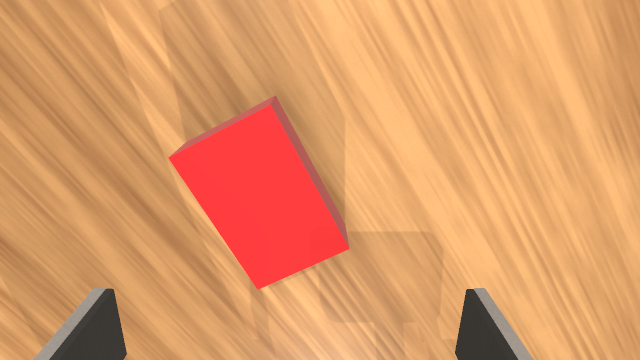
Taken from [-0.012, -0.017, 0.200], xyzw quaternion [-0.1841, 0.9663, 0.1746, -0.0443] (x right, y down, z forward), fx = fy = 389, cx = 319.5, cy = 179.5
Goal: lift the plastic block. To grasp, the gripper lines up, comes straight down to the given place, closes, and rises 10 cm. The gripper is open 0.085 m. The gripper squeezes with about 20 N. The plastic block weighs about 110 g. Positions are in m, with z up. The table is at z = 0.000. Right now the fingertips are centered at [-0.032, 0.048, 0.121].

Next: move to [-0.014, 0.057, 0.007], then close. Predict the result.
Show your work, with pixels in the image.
Open fingertips: [182, 173] and [344, 174]
Their height above the table: 0.007 m
Way in: clear.
The fingers overlap it by 0.021 m from their tips.
Width at the pads: 0.069 m
Once gripped, the pads press on it about 15° from head-on.
Weight: about 110 g
Center of mass: [266, 194], 0.010 m horizontally from the middle of where it's gripped
The pads can hold that.
Answer: It's held firmly, and lifts cleanly.
